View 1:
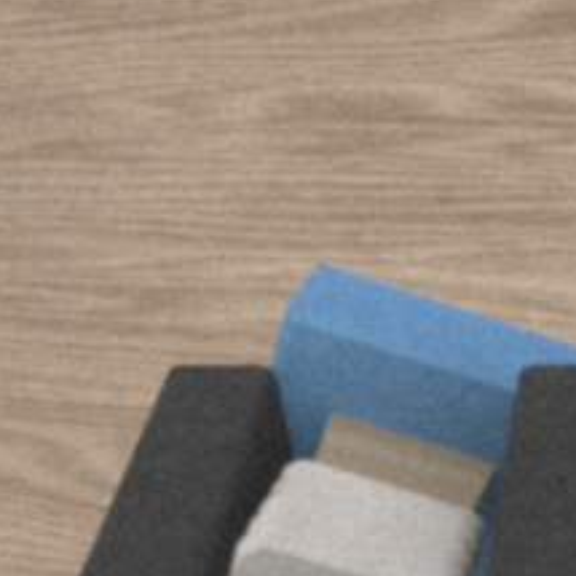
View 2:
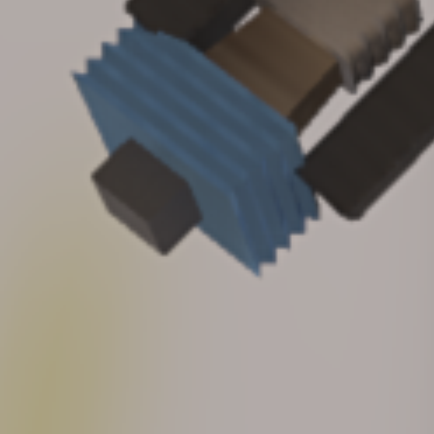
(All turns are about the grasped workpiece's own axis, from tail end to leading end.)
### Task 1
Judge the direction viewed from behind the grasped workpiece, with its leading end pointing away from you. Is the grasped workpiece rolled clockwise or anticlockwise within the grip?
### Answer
Clockwise

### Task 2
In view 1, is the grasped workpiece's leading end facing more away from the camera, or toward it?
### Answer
Away

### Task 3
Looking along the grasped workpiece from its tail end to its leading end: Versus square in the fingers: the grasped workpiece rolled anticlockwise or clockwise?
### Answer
Clockwise
